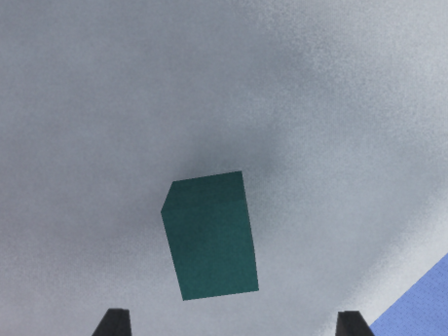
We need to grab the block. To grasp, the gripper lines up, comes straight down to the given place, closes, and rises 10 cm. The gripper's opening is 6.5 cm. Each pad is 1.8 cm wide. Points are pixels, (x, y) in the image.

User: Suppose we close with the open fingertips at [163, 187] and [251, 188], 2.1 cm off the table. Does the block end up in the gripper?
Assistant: Yes
